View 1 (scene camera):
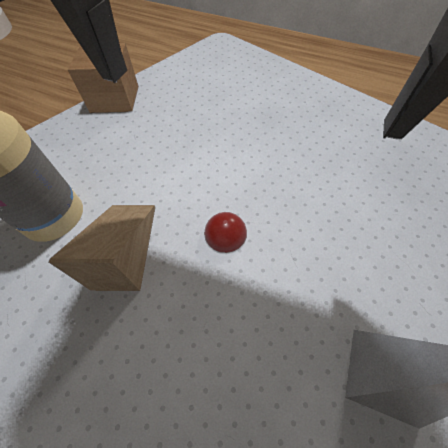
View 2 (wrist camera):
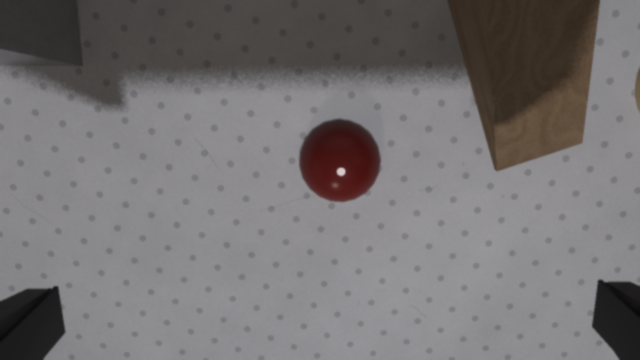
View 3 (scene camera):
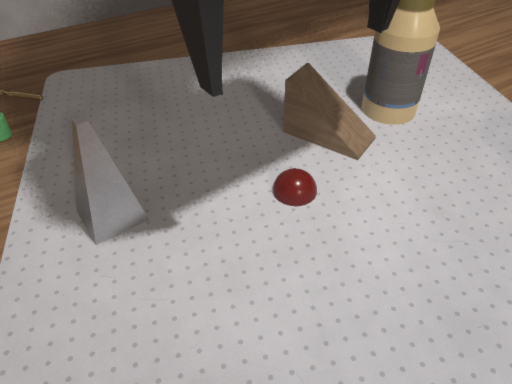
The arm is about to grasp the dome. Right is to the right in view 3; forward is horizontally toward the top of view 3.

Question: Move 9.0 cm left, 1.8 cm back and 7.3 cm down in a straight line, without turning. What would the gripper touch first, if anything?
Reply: Nothing
